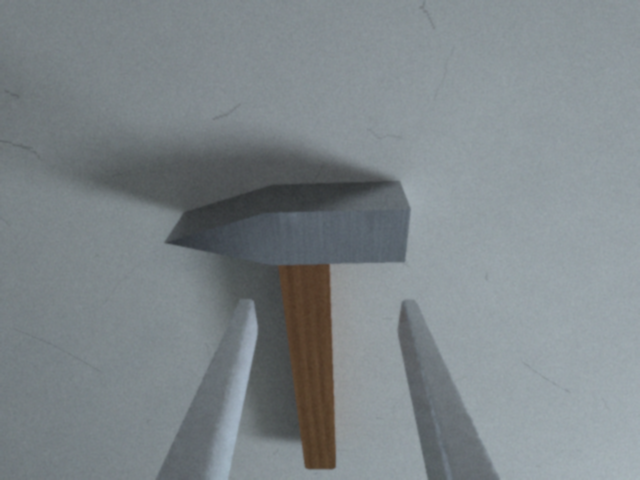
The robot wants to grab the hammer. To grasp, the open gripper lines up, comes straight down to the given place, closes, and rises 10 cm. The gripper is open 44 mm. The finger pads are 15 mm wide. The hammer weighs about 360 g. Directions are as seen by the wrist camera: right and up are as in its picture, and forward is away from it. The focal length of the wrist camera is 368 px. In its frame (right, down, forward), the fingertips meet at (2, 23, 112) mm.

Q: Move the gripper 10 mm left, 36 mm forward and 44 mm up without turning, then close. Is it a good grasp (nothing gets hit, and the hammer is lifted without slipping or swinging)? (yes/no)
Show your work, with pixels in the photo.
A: Open fingertips: (247, 186) and (355, 186)
Their height above the table: 3 mm
Way in: a finger hits the hammer at (366, 225).
Answer: no
